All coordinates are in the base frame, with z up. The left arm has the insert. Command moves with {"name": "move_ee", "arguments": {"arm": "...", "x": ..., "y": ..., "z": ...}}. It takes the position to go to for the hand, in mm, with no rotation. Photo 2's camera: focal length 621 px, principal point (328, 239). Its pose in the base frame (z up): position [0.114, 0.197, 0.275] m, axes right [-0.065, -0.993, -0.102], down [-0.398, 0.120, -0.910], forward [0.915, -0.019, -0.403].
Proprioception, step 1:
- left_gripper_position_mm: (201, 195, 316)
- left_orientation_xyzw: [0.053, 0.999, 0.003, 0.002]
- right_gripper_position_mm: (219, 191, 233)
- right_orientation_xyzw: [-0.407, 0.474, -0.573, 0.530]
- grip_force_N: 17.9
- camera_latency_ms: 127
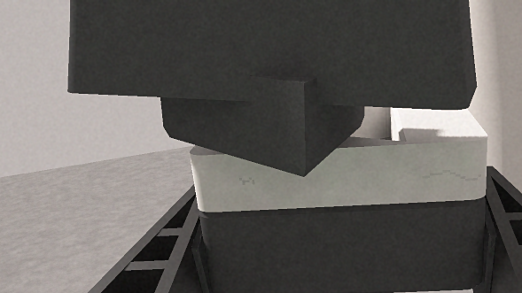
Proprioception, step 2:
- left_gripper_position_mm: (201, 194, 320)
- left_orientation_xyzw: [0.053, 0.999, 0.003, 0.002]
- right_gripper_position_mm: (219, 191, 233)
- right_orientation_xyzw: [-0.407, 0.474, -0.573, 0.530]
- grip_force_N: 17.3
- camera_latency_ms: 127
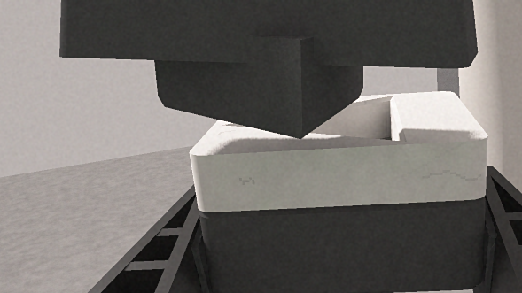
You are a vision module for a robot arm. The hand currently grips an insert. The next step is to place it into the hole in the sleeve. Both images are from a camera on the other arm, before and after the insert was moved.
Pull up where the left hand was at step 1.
(201, 195, 316)

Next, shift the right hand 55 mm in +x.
{"name": "move_ee", "arguments": {"arm": "right", "x": 274, "y": 191, "z": 233}}

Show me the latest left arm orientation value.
[0.053, 0.999, 0.003, 0.002]
